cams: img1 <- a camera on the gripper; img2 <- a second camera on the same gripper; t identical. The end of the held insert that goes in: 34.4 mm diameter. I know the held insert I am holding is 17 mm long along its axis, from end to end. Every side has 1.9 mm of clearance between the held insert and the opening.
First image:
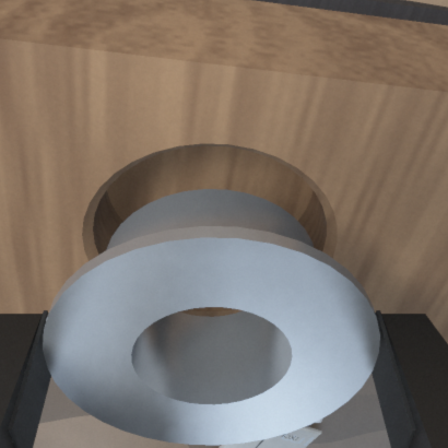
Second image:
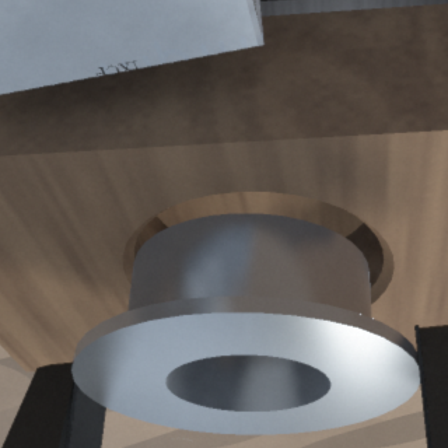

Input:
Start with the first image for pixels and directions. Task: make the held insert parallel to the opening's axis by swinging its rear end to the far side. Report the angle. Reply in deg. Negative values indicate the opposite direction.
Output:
+3
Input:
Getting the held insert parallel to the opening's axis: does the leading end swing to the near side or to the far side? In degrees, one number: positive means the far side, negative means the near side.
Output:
-3
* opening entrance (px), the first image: x=209, y=246
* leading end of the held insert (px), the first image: x=210, y=272
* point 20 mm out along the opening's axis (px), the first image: x=209, y=353
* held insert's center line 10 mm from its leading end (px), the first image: x=211, y=320
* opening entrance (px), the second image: x=259, y=274
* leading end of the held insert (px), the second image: x=252, y=277
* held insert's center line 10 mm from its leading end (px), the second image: x=250, y=339
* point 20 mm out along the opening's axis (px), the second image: x=255, y=397
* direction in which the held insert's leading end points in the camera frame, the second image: [0.00, -0.86, 0.50]
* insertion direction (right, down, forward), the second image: [-0.01, -0.84, 0.54]
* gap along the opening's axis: 3 mm
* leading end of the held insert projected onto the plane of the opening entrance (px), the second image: x=252, y=262
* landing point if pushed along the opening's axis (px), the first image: x=210, y=260
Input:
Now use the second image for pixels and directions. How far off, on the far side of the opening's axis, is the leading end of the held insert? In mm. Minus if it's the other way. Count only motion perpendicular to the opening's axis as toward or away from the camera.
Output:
-3
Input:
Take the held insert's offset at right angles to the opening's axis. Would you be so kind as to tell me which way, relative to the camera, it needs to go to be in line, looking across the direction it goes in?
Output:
Away from the camera
